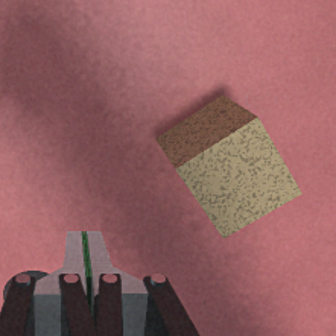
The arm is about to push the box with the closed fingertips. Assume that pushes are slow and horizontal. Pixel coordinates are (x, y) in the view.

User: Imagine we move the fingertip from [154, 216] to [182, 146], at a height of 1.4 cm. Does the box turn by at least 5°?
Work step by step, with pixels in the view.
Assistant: In the view, it goes mostly up.
The center of mass is at [223, 164]. Projected to the push's height, it's at [215, 156].
The push's line passes left of the center of mass.
Pushing up, left of the center of mass, turns it clockwise.
Answer: Yes
